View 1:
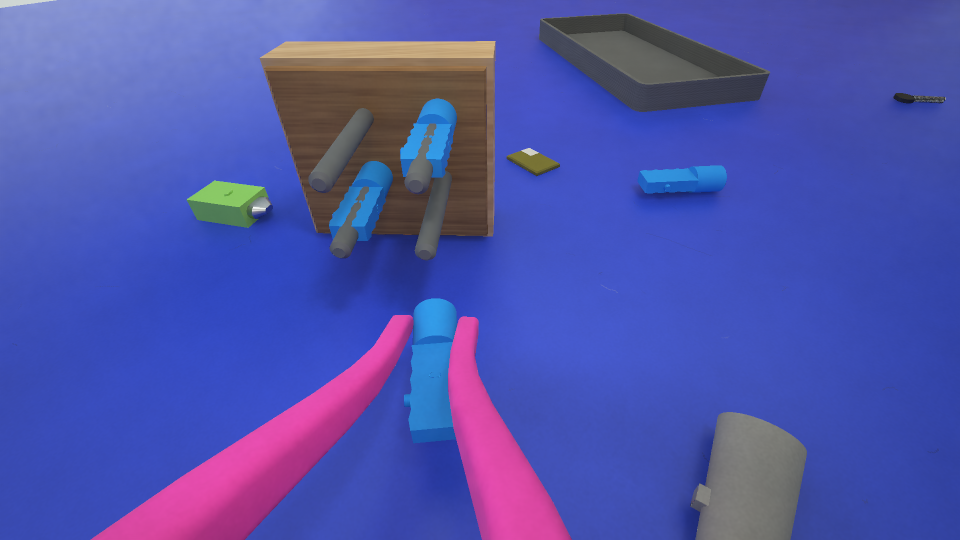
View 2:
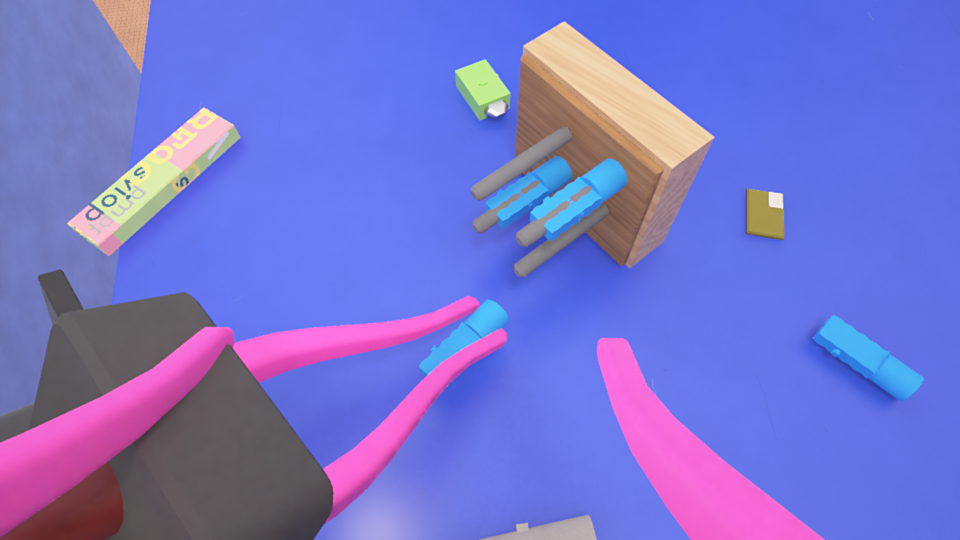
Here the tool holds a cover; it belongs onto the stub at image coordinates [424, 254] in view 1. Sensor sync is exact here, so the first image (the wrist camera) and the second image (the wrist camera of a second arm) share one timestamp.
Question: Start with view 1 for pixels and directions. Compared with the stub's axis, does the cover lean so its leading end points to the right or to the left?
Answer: Left
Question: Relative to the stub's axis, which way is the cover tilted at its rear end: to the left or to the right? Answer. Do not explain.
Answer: Right
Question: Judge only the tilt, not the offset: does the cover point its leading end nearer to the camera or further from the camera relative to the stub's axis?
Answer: Further
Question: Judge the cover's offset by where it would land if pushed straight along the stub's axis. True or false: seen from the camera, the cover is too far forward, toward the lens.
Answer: False
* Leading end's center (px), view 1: (435, 312)
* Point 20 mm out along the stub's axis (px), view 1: (411, 307)
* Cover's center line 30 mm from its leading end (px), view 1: (436, 413)
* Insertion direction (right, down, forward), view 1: [0.05, -0.65, 0.76]
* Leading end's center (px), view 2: (497, 310)
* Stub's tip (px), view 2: (516, 272)
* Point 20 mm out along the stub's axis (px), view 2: (472, 304)
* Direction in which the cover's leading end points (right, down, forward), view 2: [0.68, -0.65, 0.34]
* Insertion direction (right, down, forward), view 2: [0.78, -0.56, 0.29]
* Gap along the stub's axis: 11.4 mm
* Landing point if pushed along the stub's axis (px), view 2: (521, 292)
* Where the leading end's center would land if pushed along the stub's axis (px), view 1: (440, 284)
